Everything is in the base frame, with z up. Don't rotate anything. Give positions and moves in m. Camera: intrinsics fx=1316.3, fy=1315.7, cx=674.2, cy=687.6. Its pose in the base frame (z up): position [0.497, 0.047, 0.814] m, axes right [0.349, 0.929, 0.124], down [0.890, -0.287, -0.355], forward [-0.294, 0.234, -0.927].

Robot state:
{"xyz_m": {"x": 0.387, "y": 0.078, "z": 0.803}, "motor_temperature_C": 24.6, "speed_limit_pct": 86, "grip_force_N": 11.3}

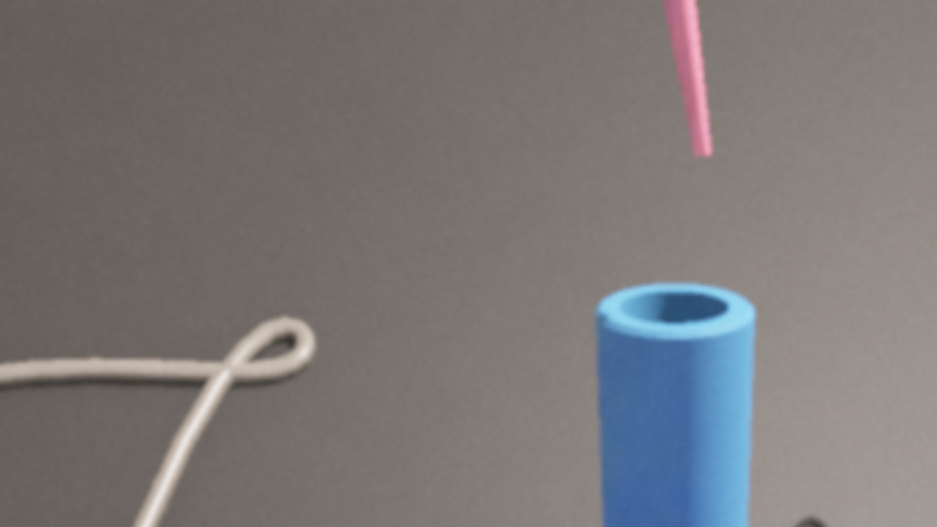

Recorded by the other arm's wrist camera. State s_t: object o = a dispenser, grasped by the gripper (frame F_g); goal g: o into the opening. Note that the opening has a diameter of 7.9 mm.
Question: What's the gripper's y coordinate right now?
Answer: 0.078
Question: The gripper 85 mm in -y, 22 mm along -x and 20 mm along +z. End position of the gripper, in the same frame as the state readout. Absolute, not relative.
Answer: {"x": 0.365, "y": -0.007, "z": 0.823}
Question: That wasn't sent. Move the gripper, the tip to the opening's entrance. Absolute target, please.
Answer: {"x": 0.392, "y": 0.075, "z": 0.794}
